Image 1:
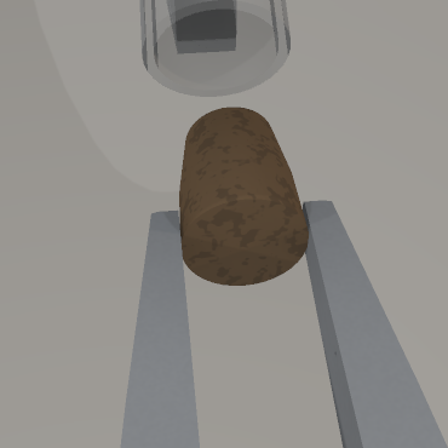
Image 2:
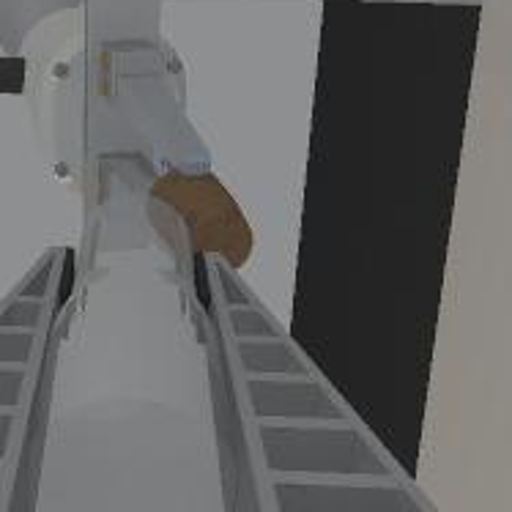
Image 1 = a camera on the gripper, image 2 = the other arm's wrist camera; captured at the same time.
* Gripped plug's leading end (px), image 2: (220, 246)
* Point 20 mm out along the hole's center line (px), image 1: (226, 164)
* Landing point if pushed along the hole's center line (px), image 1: (227, 120)
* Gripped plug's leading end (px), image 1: (229, 141)
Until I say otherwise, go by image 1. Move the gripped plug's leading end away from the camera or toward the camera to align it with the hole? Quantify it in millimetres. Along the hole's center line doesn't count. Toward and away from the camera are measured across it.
18.8 mm toward
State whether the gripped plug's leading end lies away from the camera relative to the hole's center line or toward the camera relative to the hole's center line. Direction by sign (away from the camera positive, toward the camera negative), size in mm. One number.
18.8
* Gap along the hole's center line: 4.3 mm
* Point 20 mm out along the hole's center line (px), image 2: (136, 202)
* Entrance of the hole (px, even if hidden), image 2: (135, 242)
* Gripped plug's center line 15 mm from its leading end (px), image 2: (197, 217)
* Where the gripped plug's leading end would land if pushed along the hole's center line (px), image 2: (222, 256)
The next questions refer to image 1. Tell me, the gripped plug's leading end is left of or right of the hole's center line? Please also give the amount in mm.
0.8 mm right
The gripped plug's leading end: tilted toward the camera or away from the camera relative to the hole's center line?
Away
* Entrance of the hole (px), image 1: (216, 52)
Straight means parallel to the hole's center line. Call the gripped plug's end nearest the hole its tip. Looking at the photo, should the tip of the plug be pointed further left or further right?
It should be pointed further right.
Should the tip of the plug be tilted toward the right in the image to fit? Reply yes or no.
yes
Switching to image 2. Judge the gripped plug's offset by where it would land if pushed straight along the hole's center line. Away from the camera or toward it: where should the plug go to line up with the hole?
Toward it
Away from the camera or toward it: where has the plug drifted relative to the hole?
Away from it
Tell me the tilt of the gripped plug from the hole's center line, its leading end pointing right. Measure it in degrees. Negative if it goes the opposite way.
16
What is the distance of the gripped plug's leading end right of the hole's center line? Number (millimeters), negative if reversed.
18.2
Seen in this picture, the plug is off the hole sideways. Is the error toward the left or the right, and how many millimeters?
Toward the right, 18.2 mm
